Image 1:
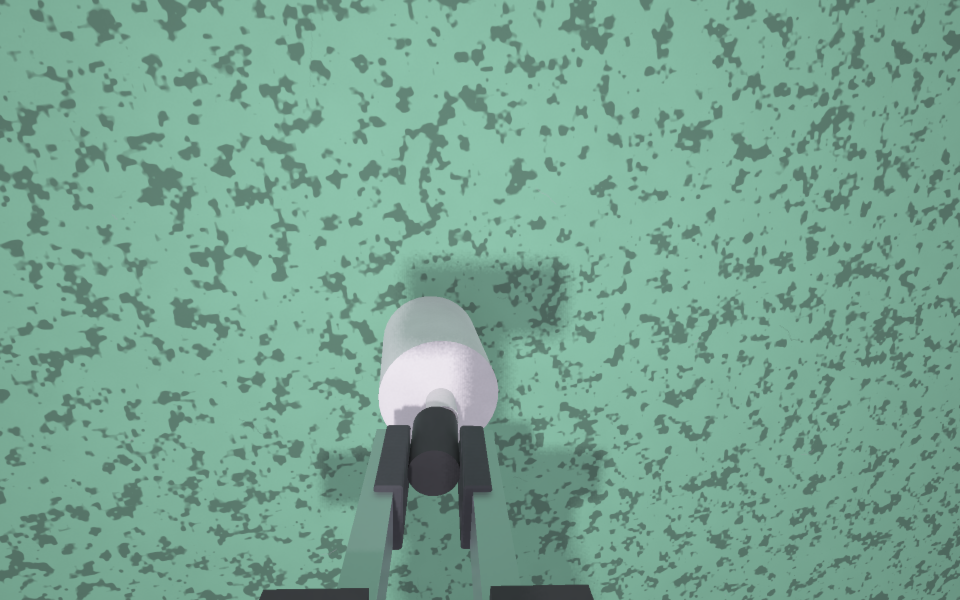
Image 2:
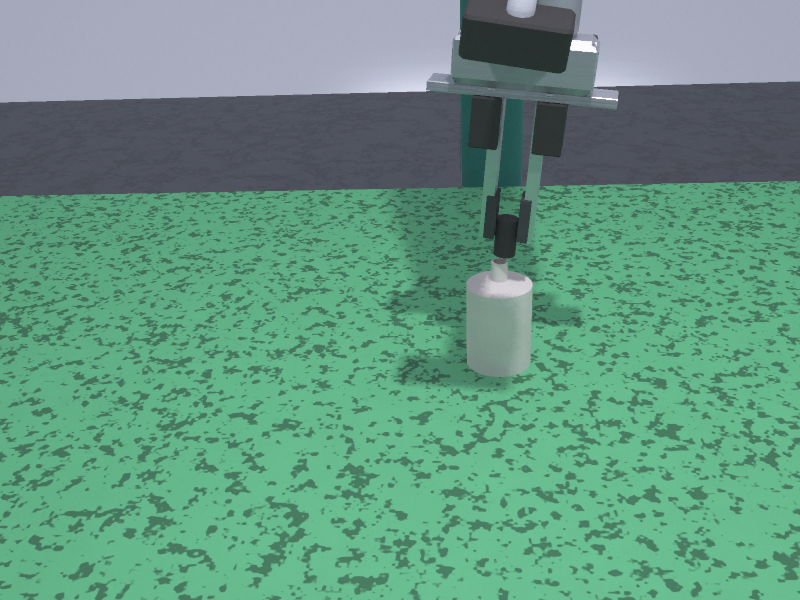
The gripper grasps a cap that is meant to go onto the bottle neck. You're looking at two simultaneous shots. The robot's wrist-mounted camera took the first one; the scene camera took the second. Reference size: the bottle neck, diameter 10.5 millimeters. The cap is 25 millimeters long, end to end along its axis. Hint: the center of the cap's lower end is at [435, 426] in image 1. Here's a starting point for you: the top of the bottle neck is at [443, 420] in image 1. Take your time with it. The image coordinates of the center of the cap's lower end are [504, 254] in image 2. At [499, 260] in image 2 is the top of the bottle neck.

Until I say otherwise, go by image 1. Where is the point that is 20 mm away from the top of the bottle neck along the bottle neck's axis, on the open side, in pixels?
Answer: [449, 454]
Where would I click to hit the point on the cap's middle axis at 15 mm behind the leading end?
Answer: [434, 452]
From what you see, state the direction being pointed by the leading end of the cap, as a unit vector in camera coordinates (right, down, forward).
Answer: [-0.07, -0.27, 0.96]
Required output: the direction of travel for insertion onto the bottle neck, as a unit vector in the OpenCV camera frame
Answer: [-0.16, -0.28, 0.95]
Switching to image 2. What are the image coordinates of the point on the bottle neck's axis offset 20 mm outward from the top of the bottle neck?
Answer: [499, 232]
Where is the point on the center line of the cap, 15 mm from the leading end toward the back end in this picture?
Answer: [506, 232]
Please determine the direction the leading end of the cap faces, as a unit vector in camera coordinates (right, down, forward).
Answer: [-0.04, 0.89, 0.46]
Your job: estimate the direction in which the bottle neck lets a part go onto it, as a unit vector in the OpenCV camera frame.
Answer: [0.04, 0.90, 0.43]
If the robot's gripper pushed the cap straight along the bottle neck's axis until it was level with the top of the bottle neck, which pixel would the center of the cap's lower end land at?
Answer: [504, 261]
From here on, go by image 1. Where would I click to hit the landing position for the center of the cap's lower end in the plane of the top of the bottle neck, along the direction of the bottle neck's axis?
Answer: [434, 417]
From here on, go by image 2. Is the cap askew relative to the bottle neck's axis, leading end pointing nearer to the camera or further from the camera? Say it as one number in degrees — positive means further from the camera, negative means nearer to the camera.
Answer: +1
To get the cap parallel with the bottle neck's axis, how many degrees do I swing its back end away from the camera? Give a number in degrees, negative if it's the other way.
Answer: +1
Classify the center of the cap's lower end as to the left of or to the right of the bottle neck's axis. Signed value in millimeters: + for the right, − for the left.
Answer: +2.9
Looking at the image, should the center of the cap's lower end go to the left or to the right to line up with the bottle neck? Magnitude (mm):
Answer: Left, 2.9 mm
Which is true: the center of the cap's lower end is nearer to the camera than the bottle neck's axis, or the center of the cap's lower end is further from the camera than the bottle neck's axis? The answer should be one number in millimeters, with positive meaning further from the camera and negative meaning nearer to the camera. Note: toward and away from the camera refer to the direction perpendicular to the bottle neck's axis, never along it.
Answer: -1.5
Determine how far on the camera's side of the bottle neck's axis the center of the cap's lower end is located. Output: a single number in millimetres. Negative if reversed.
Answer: +1.5
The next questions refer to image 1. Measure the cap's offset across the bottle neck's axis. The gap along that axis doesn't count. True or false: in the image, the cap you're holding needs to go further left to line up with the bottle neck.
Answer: False
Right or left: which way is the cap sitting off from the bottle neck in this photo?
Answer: left
